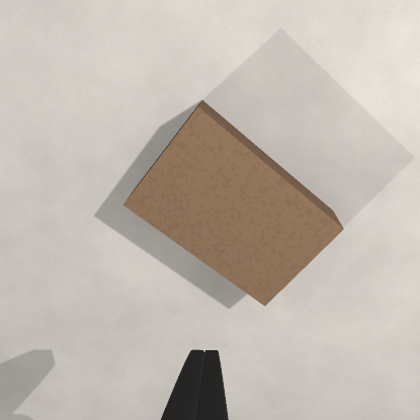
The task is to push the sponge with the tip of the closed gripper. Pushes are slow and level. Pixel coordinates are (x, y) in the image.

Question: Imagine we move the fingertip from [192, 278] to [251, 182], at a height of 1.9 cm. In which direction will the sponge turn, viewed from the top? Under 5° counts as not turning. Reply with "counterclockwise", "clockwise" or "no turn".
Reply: no turn
